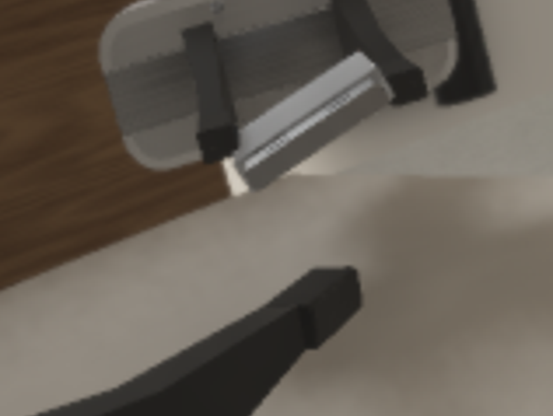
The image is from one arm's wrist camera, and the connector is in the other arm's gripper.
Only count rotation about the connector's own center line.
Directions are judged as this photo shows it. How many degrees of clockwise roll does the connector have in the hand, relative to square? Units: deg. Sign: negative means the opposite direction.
-17

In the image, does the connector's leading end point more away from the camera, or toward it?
Toward

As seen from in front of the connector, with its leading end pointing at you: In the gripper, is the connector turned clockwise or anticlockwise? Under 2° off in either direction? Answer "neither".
Anticlockwise

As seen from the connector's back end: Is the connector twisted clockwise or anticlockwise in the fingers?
Clockwise
